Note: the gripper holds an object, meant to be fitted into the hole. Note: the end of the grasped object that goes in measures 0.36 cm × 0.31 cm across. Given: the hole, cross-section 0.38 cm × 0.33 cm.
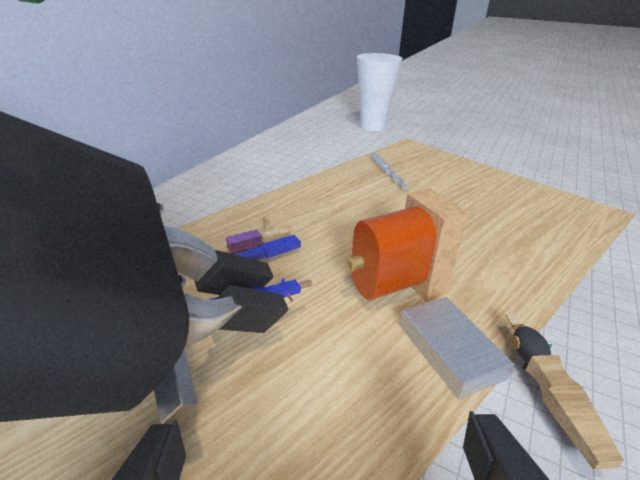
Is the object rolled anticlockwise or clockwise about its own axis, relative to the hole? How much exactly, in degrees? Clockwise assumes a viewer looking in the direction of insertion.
Hard to tell from this view: somewhere between 9 degrees clockwise and 56 degrees anticlockwise. I'd look again from closer, or from another side.
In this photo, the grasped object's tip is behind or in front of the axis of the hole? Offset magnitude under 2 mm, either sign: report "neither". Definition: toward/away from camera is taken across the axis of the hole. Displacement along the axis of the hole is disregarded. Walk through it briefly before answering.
Tip at (311, 282), hole at (349, 264)
Gap along the axis ≈ 21.7 mm
Pushed straight in, it lands at (348, 271)
Its miss has a component of 2.6 px away from the viewer
Scale that way ≈ 0.84 px/mm
Offset = 2.6 / 0.84 = 3.1 mm
Answer: behind
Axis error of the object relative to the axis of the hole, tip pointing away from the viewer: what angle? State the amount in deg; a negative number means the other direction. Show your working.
Tip at (311, 282)
10 mm back along its center line: (293, 287)
If it were straight, that would be at (292, 288)
The difference has a component of 0.6 px toward the viewer
At about 0.62 px/mm, that's 0.6 / 0.62 = 1.0 mm
Its rear end leans asin(1.0 / 10) = 6° that way, so its tip points away from the viewer
Answer: 6
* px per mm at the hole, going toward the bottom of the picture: 2.0
